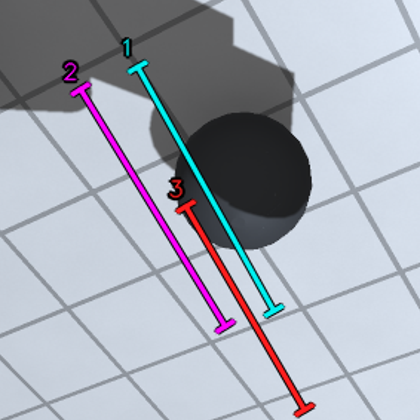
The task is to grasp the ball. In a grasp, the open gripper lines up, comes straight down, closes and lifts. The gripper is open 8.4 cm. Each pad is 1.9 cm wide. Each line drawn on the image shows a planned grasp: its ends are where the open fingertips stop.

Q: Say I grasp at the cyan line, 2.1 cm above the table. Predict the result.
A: It's held firmly, and lifts cleanly.
